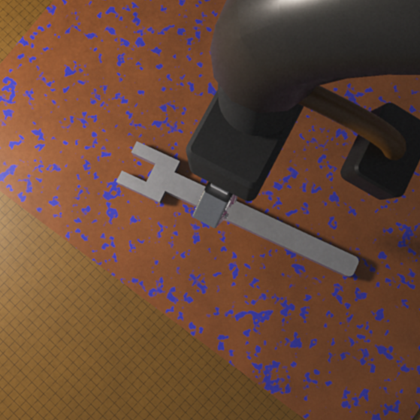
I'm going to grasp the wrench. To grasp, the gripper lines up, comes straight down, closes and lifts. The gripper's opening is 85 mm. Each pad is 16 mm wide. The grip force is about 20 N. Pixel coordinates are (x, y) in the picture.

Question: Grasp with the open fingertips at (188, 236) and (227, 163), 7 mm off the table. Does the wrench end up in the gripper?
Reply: Yes.
